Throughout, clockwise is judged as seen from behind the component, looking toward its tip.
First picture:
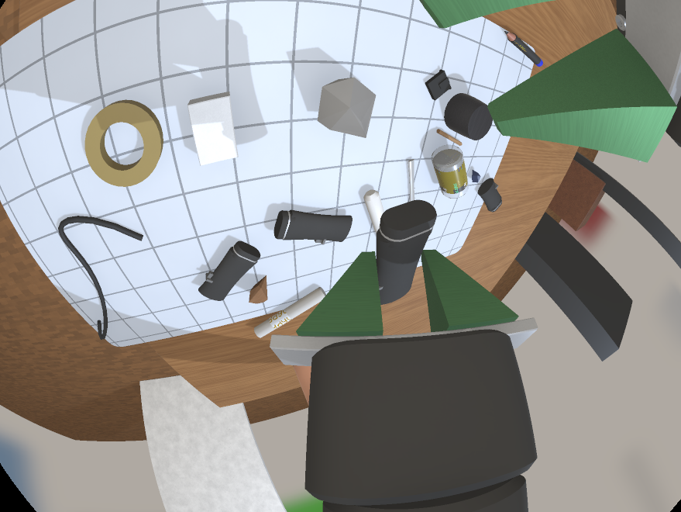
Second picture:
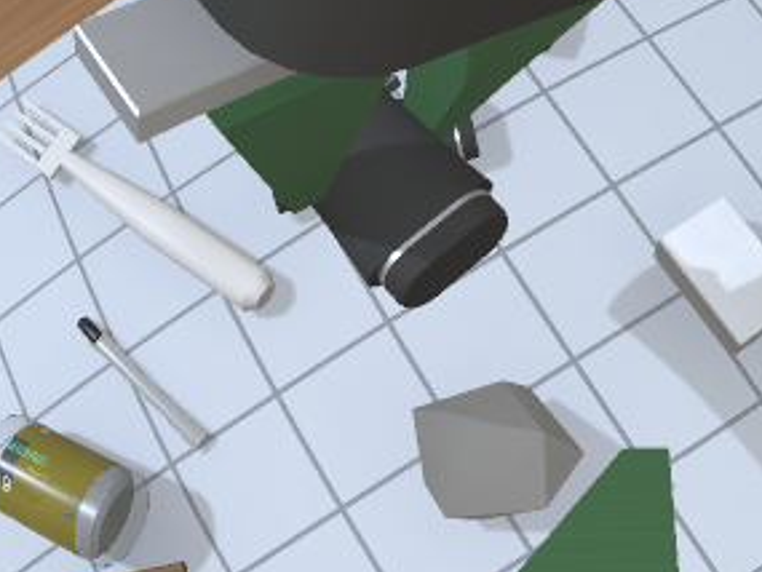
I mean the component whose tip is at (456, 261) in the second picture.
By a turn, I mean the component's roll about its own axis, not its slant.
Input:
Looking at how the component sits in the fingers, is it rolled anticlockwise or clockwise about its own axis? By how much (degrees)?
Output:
clockwise, 25.2°
